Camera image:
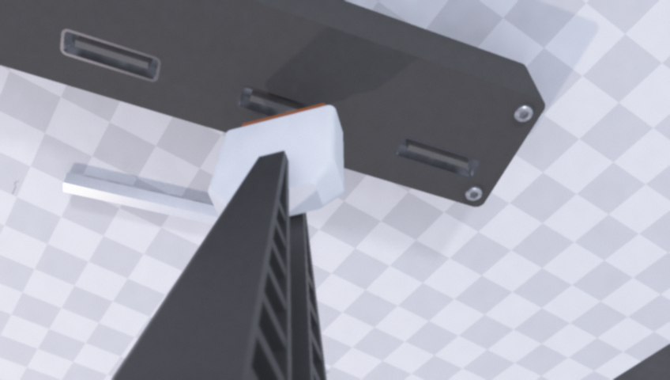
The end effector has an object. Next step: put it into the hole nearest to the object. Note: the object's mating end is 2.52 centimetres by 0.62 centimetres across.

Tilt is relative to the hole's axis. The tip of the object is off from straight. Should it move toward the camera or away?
toward

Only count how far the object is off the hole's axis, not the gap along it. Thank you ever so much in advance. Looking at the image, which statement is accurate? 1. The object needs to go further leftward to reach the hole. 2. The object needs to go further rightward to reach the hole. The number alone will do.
1

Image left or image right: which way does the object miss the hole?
Image right

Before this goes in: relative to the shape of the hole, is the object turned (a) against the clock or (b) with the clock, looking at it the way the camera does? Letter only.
a

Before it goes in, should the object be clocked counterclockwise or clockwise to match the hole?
clockwise
